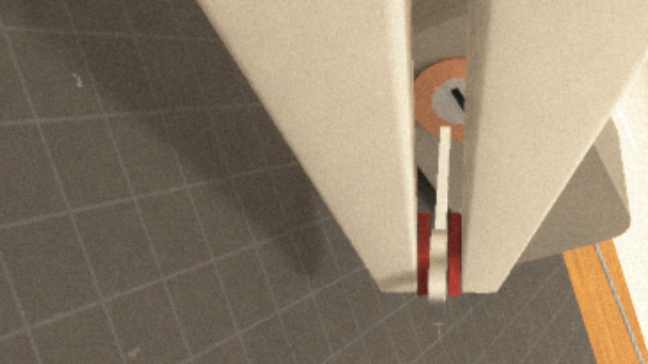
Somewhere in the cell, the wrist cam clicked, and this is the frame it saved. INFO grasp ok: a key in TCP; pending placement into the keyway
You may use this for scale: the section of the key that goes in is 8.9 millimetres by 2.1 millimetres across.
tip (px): (445,132)
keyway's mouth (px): (461,101)
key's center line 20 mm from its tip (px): (442,198)
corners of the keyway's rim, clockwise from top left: (449,90), (457,87), (474,112), (465,115)
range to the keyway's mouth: 20.4 cm
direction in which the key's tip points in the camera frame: [0.05, -0.77, 0.64]

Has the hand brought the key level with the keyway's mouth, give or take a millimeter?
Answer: no
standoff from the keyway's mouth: 17.9 mm
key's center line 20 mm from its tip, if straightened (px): (442,198)
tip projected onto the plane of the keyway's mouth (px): (448,81)
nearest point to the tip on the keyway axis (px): (460,153)

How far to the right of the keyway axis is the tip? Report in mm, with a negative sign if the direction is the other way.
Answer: -3.5

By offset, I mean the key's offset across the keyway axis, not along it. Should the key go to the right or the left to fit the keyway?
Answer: It should go to the right.

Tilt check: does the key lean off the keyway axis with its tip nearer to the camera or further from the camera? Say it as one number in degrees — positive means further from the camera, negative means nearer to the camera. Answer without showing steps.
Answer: 0

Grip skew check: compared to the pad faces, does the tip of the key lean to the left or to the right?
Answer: right

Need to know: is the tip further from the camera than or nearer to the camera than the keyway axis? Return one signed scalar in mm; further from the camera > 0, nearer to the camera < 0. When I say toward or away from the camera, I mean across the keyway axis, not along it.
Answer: -6.3

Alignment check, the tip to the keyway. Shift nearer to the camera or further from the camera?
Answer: further

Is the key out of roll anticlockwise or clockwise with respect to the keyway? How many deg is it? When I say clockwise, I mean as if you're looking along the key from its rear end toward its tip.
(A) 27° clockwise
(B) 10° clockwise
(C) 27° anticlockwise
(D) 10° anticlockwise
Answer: A

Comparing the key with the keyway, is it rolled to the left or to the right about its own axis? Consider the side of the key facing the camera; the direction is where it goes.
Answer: right
